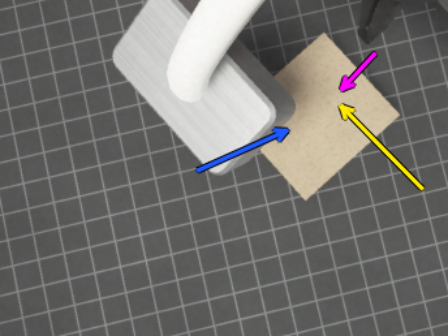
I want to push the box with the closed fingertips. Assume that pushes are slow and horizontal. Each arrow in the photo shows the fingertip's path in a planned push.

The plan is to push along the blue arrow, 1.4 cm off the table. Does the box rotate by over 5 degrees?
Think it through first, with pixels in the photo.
The push goes from [198, 170] to [286, 130].
In the photo, it goes mostly right.
The center of mass is at [314, 119].
The push's line passes through the center of mass.
Pushing right, through the center of mass, slides it with almost no turn.
Answer: No
